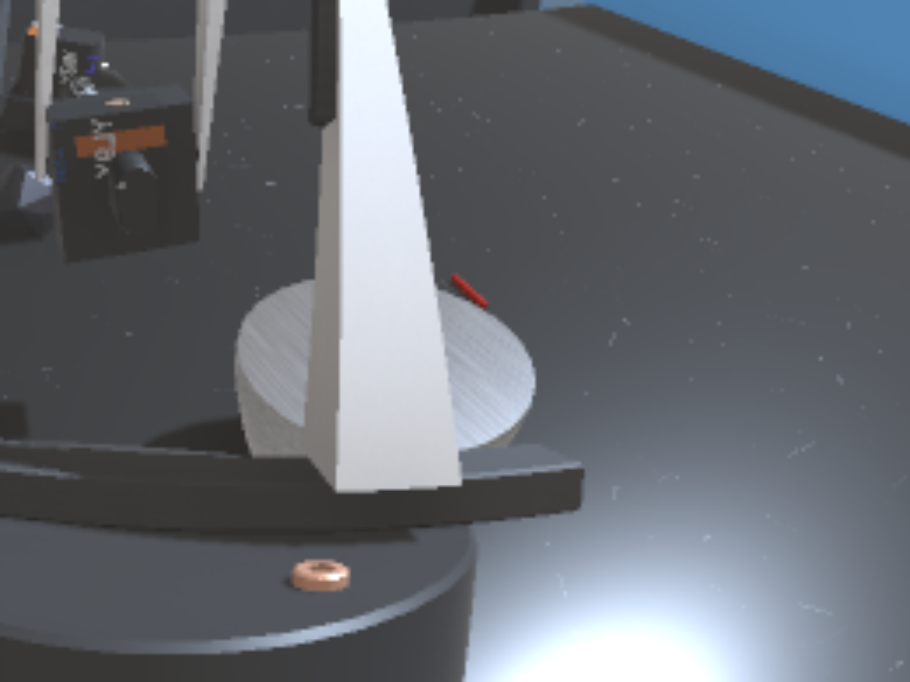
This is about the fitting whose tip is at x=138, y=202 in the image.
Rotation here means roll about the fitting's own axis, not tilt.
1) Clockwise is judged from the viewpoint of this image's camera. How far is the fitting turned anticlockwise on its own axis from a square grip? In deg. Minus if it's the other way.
14
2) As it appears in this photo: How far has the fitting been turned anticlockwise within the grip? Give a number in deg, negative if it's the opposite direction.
14
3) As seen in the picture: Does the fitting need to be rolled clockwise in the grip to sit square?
Yes
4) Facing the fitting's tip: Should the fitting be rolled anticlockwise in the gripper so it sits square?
No
